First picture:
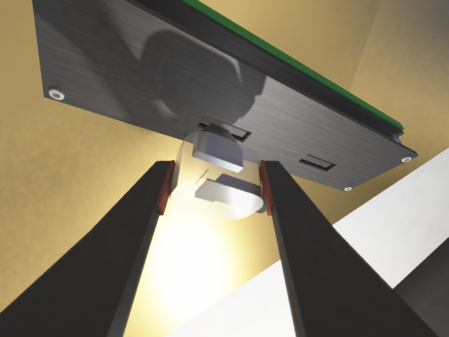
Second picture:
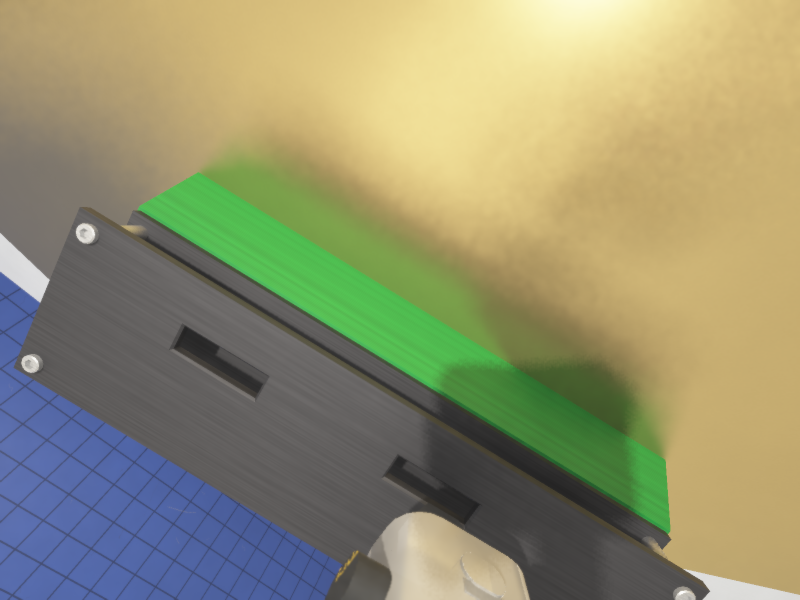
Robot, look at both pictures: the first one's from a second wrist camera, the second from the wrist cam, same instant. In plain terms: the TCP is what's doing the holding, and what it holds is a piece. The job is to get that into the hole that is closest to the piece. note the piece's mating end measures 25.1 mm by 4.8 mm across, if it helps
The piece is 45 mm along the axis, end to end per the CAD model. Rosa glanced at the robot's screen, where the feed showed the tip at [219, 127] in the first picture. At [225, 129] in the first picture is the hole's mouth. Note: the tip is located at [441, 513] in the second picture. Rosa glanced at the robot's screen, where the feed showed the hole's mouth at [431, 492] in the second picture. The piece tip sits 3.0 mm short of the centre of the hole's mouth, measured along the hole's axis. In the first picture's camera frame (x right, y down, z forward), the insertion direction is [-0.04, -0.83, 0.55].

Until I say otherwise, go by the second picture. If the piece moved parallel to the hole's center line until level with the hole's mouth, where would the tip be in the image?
[441, 507]
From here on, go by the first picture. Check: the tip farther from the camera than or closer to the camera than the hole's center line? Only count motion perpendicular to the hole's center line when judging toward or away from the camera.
Closer
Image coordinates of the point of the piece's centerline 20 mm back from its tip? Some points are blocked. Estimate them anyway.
[218, 156]
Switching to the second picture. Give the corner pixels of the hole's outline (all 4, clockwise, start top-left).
[398, 457], [479, 506], [464, 526], [384, 478]
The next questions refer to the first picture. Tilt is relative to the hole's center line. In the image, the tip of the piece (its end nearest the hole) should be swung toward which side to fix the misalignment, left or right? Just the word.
left
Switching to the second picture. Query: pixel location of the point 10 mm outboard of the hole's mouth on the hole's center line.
[431, 515]
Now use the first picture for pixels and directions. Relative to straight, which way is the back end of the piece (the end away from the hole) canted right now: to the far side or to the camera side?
Camera side
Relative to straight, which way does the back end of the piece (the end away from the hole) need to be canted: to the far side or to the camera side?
Far side
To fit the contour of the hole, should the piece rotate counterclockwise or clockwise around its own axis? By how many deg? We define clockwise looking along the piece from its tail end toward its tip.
1° counterclockwise
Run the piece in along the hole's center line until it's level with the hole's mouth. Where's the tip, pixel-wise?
[219, 123]
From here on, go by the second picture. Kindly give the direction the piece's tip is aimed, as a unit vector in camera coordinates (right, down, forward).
[0.05, -0.22, 0.97]
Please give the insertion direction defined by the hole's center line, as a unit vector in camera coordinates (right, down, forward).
[0.08, -0.17, 0.98]
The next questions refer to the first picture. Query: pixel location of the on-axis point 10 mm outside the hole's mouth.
[225, 143]
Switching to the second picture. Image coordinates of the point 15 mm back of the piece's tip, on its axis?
[443, 556]
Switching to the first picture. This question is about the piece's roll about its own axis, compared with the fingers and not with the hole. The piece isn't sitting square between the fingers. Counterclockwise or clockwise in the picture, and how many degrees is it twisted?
Clockwise, 31°
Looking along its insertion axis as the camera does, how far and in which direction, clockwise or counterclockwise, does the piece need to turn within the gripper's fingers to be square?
It needs to turn 31° counterclockwise in the fingers.
